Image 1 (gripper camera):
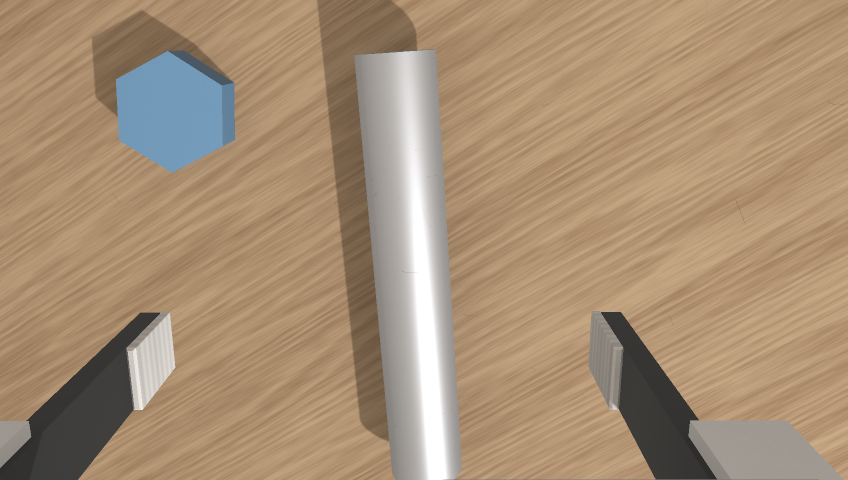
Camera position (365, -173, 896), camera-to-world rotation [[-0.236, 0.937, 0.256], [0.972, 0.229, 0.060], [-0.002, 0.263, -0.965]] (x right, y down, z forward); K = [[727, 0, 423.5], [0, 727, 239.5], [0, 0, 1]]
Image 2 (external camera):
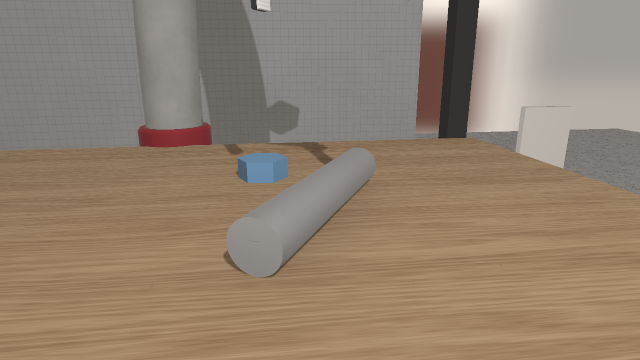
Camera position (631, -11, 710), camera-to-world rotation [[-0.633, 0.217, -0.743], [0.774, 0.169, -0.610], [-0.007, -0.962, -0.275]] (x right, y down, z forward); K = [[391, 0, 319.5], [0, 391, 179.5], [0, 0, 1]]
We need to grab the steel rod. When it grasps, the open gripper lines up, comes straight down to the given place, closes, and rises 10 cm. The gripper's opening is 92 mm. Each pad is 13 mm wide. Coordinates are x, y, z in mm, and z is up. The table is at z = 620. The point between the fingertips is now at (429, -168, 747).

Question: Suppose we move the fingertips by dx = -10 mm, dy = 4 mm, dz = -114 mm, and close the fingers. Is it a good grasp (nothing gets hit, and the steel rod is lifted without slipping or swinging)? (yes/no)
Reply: no
